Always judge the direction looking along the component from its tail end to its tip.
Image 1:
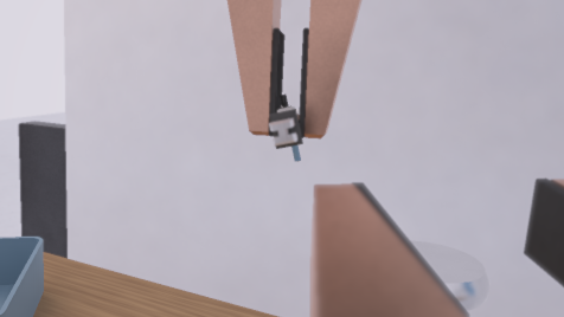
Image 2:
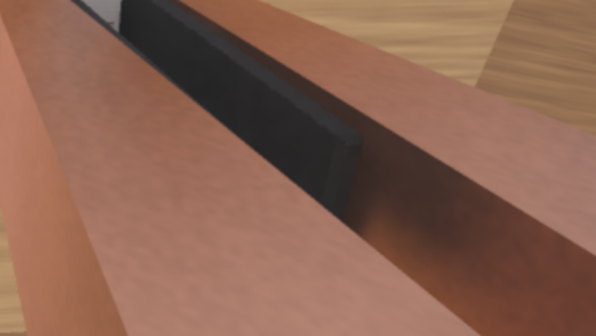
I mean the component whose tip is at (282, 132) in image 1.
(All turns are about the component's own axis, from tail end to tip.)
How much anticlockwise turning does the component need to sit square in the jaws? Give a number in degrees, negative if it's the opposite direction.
+14
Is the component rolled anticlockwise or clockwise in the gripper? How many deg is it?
14° clockwise
